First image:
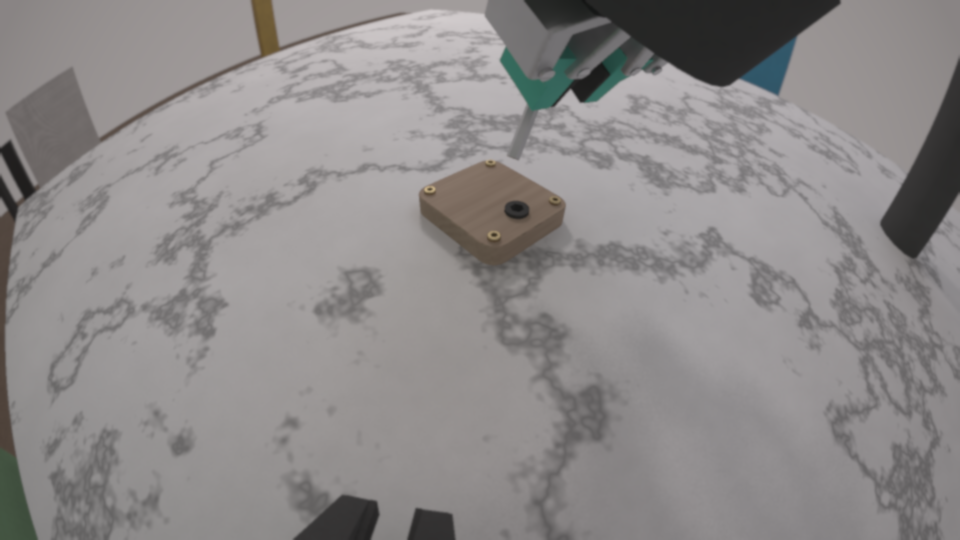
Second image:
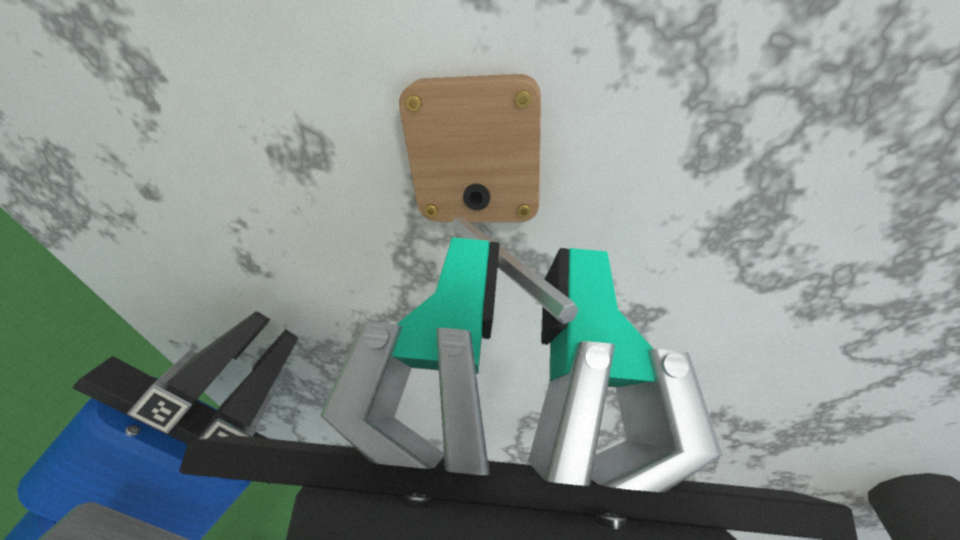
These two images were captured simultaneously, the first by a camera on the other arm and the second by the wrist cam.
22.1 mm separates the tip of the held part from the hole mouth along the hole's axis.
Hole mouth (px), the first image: (517,207)
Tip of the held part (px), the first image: (512,158)
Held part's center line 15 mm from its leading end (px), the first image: (527,120)
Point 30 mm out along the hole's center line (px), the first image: (523,139)
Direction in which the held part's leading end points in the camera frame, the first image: [-0.35, 0.90, 0.26]
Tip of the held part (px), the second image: (458,223)
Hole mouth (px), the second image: (476,198)
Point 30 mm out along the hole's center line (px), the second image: (462,243)
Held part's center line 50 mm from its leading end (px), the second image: (550,298)
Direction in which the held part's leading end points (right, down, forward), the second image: [-0.45, -0.39, 0.81]
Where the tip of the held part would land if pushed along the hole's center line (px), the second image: (469,192)
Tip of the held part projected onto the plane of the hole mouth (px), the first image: (508,207)
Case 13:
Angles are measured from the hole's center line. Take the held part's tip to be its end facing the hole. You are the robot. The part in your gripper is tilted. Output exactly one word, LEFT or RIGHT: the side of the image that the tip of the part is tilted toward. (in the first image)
LEFT
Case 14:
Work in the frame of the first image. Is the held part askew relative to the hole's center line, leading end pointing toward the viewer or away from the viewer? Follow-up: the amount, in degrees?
Toward, 31 deg
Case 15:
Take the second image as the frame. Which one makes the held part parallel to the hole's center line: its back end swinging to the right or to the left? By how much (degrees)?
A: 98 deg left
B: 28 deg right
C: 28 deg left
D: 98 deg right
C
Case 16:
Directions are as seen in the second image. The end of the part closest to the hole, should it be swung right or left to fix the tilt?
It should be swung right.
